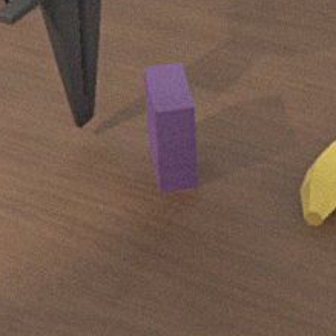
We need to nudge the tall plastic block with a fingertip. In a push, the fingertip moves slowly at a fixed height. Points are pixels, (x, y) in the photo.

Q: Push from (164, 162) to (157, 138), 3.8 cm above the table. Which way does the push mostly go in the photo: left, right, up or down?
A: up

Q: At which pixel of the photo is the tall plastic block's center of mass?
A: (170, 127)

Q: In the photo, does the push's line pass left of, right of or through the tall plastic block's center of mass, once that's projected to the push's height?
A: Left of it

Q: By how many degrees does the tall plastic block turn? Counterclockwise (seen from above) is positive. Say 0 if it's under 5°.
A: -7
